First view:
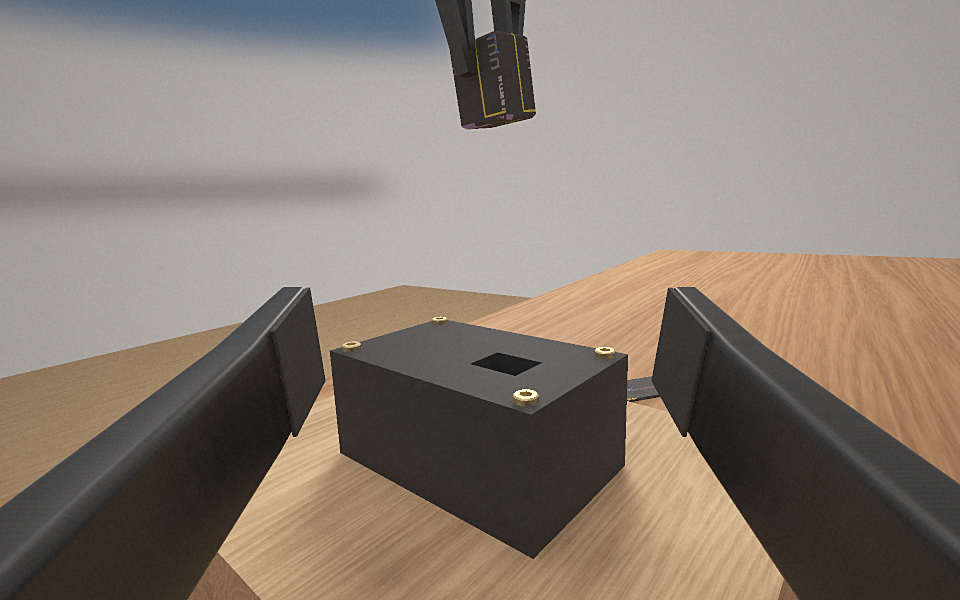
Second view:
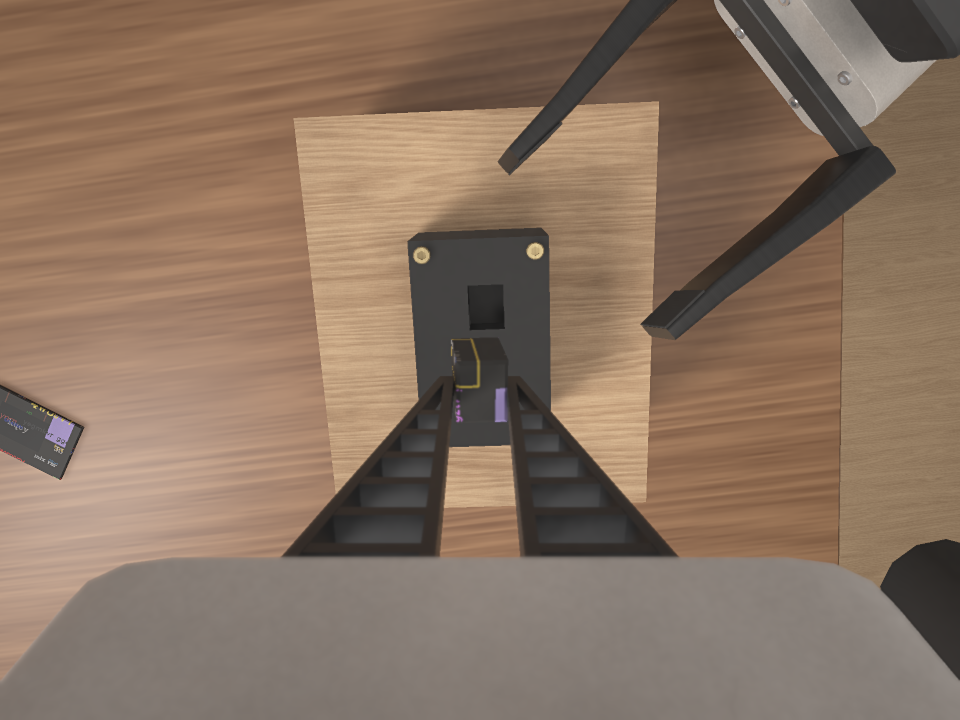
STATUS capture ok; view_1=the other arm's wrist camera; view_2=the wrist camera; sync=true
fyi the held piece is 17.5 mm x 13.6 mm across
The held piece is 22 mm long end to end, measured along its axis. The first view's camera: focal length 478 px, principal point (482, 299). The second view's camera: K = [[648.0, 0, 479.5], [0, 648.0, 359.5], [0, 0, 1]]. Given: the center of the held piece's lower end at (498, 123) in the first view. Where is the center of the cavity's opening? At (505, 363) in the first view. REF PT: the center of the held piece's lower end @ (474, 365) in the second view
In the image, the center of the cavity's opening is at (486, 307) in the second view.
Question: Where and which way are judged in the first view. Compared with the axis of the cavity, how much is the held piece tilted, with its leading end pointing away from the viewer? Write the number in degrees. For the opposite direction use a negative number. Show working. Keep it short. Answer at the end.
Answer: If it were straight, the held piece would be seen about 98° from end-on
It's seen about 95° from end-on
Its rear end leans 98 - 95 = 3° toward the viewer, so its leading end points away from the viewer
So: 3
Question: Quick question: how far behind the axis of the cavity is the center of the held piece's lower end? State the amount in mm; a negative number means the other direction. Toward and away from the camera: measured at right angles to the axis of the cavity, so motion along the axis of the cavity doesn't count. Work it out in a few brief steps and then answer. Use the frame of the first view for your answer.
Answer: Leading end at (498, 123), cavity at (505, 363)
Gap along the axis ≈ 72.5 mm
Pushed straight in, it lands at (504, 359)
Its miss has a component of 4.1 px away from the viewer
Scale that way ≈ 1.04 px/mm
Offset = 4.1 / 1.04 = 3.9 mm
So: 3.9
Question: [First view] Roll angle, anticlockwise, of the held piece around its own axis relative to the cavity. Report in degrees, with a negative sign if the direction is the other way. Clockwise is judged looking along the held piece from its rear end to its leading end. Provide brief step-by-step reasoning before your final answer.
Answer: Across its leading end, its midline runs from (479, 128) to (519, 118)
Matched to the cavity, that would run from (478, 128) to (520, 118)
So it's rolled about 2° clockwise
So: -2
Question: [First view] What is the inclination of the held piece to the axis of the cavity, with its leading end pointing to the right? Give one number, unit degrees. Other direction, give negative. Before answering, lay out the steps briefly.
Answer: Leading end at (498, 123)
20 mm back along its center line: (488, 49)
If it were straight, that would be at (496, 50)
The difference has a component of 8.1 px to the left
At about 3.52 px/mm, that's 8.1 / 3.52 = 2.3 mm
Its rear end leans asin(2.3 / 20) = 7° that way, so its leading end points to the right
So: 7
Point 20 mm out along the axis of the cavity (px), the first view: (504, 301)
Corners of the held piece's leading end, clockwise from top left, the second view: (454, 340), (494, 339), (494, 389), (455, 390)
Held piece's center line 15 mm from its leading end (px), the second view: (479, 383)
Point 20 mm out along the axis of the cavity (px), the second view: (485, 318)
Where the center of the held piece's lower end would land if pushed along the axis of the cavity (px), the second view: (479, 314)
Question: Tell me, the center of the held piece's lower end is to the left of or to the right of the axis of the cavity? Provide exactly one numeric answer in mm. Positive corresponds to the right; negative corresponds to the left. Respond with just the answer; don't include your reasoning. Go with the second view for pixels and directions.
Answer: -2.8
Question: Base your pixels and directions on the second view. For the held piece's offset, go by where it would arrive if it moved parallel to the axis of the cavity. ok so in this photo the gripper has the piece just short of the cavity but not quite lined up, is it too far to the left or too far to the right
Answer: too far to the left
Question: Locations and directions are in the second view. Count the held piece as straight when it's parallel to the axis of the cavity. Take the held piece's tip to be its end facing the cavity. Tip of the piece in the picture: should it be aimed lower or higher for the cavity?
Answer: lower
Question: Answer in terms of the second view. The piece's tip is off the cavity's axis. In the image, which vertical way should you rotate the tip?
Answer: Down
